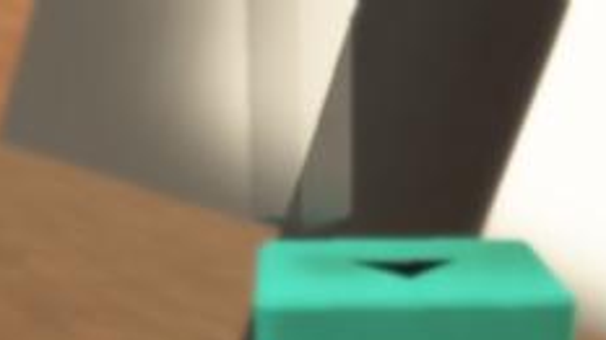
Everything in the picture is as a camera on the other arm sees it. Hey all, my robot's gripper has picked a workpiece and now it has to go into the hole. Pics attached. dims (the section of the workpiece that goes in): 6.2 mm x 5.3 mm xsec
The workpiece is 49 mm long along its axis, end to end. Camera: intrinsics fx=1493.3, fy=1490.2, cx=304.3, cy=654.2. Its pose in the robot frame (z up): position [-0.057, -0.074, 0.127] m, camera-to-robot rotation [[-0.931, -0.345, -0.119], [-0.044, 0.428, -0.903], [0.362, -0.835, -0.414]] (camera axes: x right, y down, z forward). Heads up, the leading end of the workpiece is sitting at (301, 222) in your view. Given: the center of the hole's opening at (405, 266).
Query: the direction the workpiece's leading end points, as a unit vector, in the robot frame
[-0.37, -0.02, -0.93]
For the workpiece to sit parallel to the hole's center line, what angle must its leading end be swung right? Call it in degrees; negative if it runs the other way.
0.0
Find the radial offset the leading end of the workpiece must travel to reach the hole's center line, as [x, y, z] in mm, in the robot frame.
[-5.9, 0.2, 2.4]
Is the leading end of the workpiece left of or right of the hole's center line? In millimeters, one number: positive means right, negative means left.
-6.4
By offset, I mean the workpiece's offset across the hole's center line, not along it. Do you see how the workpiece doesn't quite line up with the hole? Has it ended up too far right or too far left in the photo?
It's ended up too far left.
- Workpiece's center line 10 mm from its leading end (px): (298, 45)
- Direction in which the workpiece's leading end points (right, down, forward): [0.01, 0.90, 0.44]
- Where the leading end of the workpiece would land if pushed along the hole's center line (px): (301, 266)
